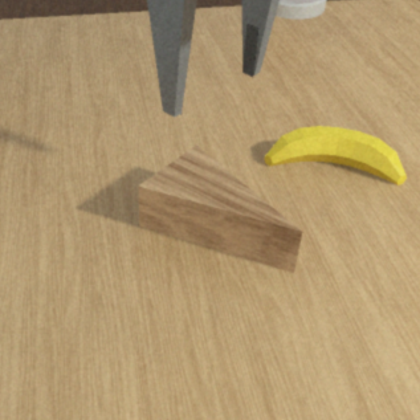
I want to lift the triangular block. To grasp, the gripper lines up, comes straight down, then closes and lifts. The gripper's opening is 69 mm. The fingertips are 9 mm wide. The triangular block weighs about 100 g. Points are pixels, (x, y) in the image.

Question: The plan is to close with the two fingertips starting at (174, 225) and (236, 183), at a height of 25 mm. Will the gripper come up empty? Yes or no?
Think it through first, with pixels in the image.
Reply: Way in: clear.
The fingers overlap it by 16 mm from their tips.
Width at the pads: 49 mm
Once gripped, the pads press on it about 15° from head-on.
Weight: about 100 g
Center of mass: (207, 205), 2 mm horizontally from the middle of where it's gripped
The pads can hold that.
Answer: No
